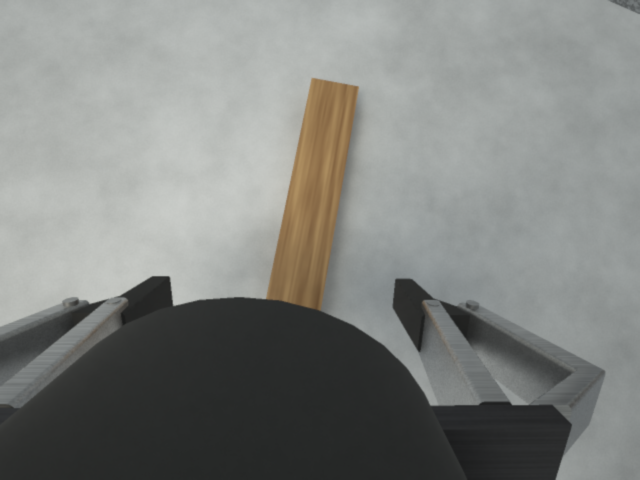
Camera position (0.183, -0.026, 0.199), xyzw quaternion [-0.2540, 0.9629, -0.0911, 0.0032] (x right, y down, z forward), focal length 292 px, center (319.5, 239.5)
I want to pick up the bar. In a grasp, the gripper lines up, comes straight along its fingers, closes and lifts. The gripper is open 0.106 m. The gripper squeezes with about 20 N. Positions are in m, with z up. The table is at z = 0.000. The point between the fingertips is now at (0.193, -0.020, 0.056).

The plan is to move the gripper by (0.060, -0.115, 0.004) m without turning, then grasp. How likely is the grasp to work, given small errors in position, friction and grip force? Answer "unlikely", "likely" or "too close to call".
unlikely

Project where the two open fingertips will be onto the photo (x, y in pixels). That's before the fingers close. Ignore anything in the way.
(196, 46) and (391, 54)
